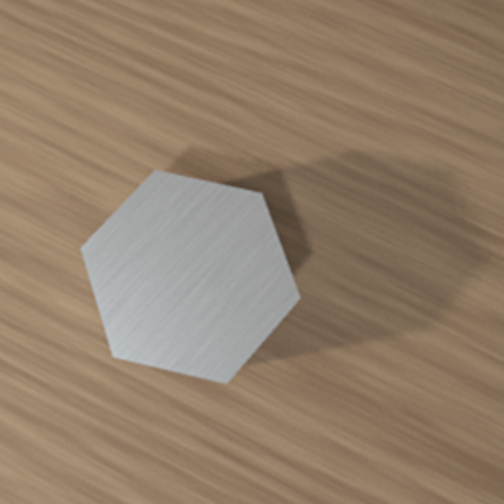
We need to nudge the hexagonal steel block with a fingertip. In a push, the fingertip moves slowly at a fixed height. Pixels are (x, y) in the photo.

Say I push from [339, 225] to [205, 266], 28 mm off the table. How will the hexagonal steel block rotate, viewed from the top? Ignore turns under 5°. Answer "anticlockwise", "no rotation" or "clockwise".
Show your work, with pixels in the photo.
In the photo, it goes mostly left.
The center of mass is at [181, 279]. Projected to the push's height, it's at [184, 276].
The push's line passes through the center of mass.
Pushing left, through the center of mass, slides it with almost no turn.
Answer: no rotation
